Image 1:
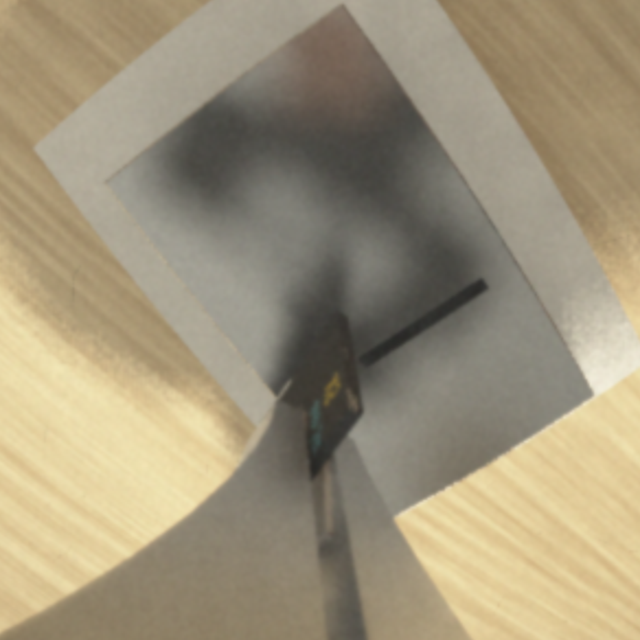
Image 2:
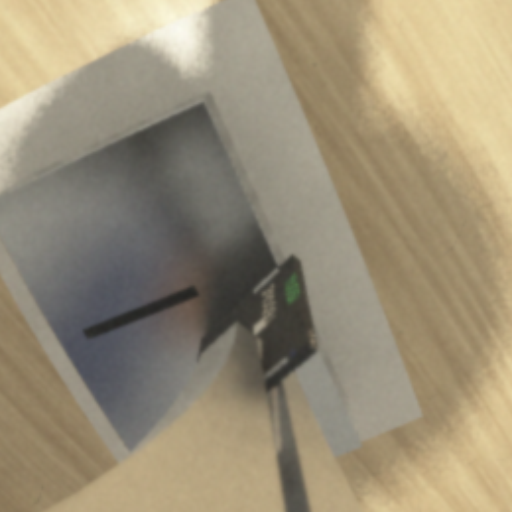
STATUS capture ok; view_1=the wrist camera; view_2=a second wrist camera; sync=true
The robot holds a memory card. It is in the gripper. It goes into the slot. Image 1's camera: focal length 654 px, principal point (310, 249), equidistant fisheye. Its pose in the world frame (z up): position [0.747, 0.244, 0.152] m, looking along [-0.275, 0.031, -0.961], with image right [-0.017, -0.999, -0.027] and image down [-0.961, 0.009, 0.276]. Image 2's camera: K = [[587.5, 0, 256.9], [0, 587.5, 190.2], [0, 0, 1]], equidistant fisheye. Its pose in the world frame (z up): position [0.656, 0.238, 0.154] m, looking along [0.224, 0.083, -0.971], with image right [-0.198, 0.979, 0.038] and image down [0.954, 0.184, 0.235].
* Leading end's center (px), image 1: (302, 371)
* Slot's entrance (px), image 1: (423, 323)
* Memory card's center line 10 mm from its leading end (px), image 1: (302, 399)
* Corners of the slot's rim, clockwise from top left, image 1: (357, 358), (482, 276), (489, 288), (365, 368)
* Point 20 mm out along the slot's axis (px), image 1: (442, 380)
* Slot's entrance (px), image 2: (139, 313)
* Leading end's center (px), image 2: (249, 300)
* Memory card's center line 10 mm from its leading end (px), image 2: (249, 326)
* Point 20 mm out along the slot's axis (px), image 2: (120, 367)
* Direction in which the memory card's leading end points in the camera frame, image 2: [0.00, -0.25, 0.97]
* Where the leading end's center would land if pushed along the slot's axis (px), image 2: (249, 297)
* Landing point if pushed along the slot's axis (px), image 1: (303, 366)

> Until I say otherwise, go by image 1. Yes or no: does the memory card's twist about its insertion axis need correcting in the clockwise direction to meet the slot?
Yes

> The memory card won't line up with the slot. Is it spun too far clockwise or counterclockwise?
It's spun 22.2° too far counterclockwise.

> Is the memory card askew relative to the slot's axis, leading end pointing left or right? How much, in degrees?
1.9 degrees left

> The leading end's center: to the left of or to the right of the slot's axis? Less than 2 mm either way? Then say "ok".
Left

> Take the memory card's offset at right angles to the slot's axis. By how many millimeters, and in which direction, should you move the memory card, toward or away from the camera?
5 mm toward the camera

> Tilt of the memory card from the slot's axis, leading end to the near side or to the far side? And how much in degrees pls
1.2 degrees to the far side
